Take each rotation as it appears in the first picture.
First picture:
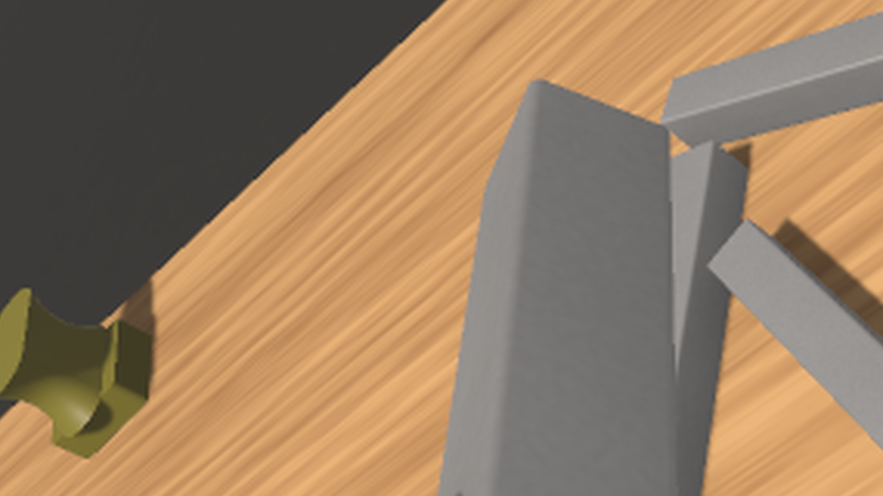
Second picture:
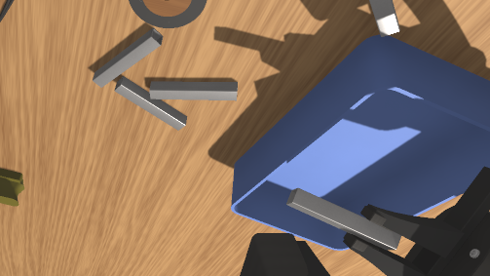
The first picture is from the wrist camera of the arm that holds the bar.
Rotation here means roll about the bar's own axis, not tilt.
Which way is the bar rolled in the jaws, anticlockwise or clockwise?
Clockwise
